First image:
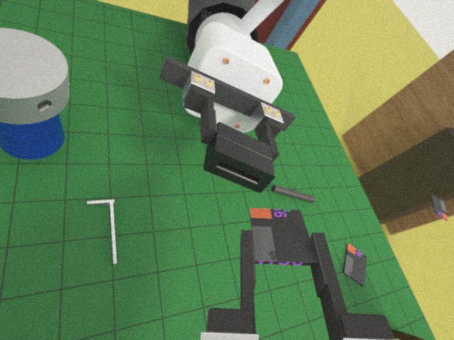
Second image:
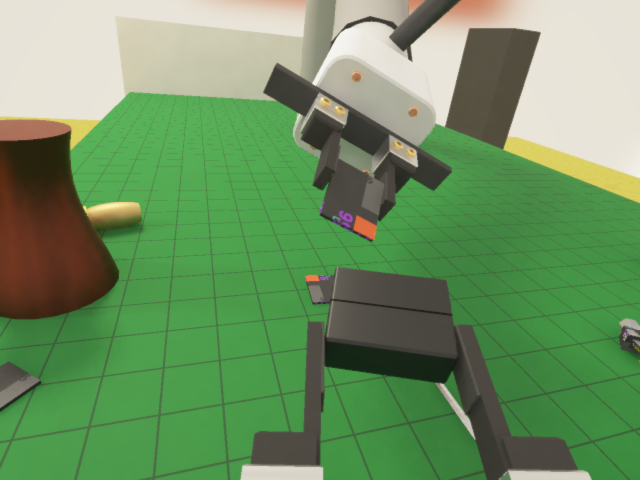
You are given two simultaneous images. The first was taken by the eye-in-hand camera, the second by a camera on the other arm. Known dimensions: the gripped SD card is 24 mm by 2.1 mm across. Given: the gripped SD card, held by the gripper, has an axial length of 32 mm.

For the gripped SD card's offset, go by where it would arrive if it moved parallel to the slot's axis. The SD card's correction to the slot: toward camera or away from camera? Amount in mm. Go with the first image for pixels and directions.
Toward camera, 4.5 mm.
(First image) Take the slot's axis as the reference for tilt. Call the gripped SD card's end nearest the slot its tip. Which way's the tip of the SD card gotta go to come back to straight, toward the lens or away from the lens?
Toward
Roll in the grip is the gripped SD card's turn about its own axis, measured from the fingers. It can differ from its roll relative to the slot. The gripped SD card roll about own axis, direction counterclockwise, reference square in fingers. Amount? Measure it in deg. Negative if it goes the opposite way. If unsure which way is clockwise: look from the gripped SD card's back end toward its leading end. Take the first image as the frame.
0
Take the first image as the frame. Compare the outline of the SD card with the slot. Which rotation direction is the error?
Counterclockwise
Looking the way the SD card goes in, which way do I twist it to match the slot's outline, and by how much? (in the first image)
Clockwise, 27°
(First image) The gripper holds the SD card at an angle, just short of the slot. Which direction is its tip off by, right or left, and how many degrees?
Left, 2 degrees
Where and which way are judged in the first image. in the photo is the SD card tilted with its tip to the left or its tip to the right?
left
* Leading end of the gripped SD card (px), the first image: [275, 210]
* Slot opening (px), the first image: [239, 173]
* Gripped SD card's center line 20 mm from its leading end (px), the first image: [281, 240]
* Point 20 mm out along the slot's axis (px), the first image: [239, 200]
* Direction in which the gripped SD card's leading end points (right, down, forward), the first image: [0.03, -0.48, 0.88]
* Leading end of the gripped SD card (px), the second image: [346, 227]
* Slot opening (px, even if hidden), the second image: [387, 288]
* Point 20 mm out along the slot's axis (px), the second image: [387, 249]
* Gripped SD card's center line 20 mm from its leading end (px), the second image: [355, 191]
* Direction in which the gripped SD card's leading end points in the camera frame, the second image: [-0.23, 0.77, -0.60]
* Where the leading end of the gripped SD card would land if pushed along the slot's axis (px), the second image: [340, 271]
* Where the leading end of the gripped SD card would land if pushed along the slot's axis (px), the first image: [271, 177]
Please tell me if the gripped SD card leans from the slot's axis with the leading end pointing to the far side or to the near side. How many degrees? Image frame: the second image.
11° to the far side
